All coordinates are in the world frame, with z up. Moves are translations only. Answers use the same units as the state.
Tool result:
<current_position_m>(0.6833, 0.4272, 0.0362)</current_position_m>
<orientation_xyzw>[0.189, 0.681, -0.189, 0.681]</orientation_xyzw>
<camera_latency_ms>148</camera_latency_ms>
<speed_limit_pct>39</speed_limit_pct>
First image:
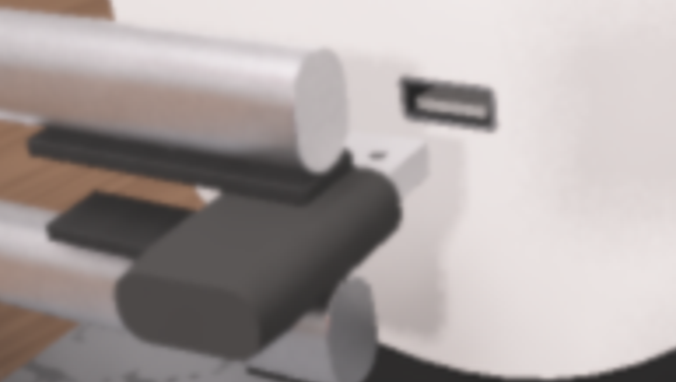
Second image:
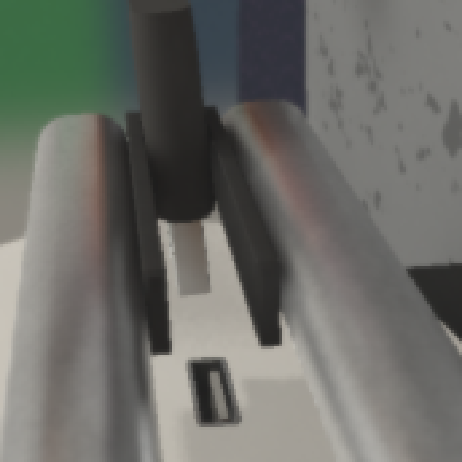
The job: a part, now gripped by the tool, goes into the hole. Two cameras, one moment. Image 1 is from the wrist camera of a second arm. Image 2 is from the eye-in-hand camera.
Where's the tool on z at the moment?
0.0362
